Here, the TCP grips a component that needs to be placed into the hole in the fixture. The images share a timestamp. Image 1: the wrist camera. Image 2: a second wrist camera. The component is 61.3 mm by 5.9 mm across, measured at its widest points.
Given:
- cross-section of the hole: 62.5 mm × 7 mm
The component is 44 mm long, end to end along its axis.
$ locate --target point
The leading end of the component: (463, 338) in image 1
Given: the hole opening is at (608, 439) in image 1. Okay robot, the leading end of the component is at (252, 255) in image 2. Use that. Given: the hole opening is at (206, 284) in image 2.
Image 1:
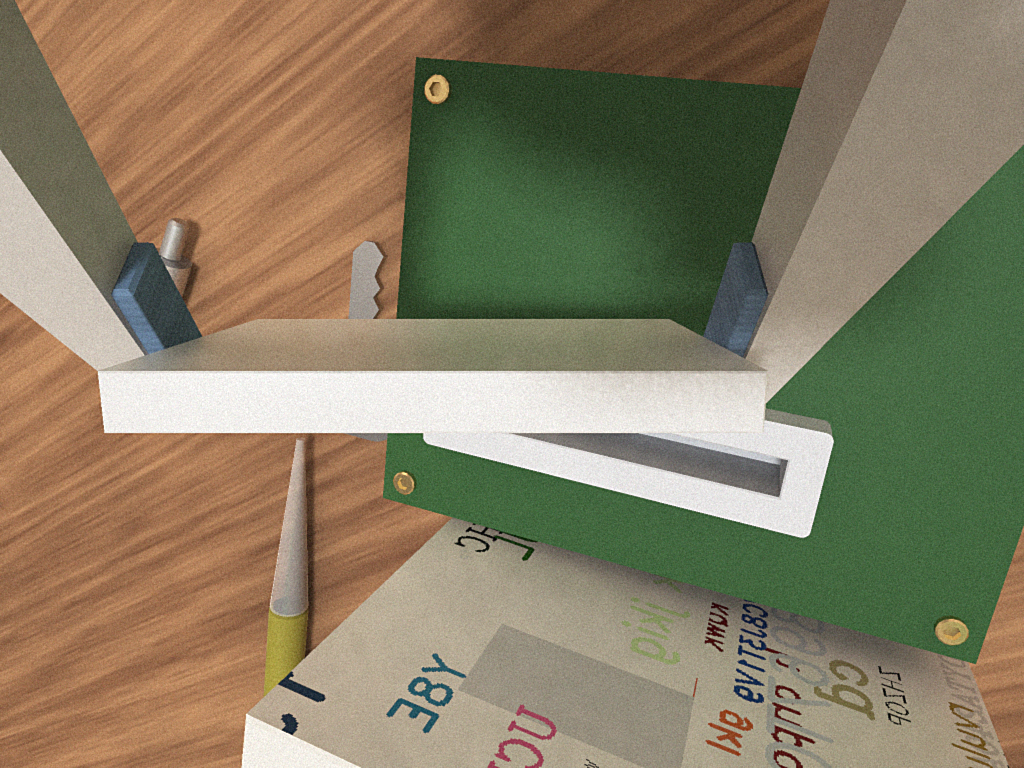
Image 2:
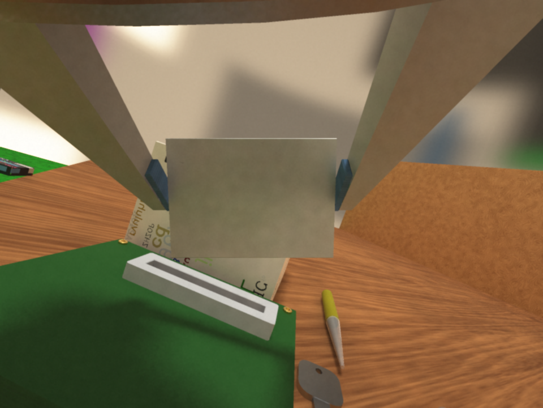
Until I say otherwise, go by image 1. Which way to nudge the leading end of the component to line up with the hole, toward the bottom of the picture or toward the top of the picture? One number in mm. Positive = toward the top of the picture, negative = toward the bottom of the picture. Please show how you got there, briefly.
Leading end at (463, 338), hole at (608, 439)
Gap along the axis ≈ 28.5 mm
Pushed straight in, it lands at (524, 311)
Its miss has a component of 120.4 px toward the top of the picture
Scale that way ≈ 5.25 px/mm
Offset = 120.4 / 5.25 = 22.9 mm
Final answer: -22.9
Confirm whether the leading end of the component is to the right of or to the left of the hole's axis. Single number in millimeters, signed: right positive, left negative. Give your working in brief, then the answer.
Leading end at (463, 338), hole at (608, 439)
Gap along the axis ≈ 28.5 mm
Pushed straight in, it lands at (524, 311)
Its miss has a component of 86.0 px left
Scale that way ≈ 5.22 px/mm
Offset = 86.0 / 5.22 = 16.5 mm
Final answer: -16.5
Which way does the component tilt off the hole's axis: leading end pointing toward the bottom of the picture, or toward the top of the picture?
Down
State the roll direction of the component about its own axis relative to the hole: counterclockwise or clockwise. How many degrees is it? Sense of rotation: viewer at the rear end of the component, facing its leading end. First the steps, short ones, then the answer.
Across its leading end, its midline runs from (260, 338) to (667, 338)
Matched to the hole, that would run from (260, 311) to (664, 364)
So it's rolled about 8° counterclockwise
Final answer: 8 degrees counterclockwise
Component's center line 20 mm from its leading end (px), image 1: (453, 359)
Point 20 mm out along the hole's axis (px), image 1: (581, 475)
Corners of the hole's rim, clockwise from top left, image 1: (456, 386), (788, 460), (779, 498), (453, 420)
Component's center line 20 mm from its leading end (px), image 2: (252, 204)
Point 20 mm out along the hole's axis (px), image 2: (219, 247)
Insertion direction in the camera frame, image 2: [-0.34, 0.94, 0.06]
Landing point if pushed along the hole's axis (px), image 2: (229, 321)
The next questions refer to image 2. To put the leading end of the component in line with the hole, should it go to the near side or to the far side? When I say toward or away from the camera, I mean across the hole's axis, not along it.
Far side
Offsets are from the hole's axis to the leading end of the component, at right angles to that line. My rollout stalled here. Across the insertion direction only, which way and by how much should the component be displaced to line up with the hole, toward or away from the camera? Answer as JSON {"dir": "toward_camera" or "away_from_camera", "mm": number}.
{"dir": "away_from_camera", "mm": 23.9}
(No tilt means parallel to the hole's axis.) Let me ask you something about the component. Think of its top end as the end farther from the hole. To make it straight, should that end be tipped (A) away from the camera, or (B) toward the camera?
A
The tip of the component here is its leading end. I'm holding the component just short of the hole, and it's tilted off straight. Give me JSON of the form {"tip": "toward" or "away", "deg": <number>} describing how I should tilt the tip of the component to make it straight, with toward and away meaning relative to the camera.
{"tip": "toward", "deg": 2}
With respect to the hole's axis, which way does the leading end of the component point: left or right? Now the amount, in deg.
20 degrees right
